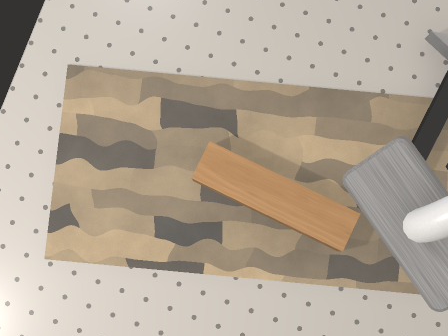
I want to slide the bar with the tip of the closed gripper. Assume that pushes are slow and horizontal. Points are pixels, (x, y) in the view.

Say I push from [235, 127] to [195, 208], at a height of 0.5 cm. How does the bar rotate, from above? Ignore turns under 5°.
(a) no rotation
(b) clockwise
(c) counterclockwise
c
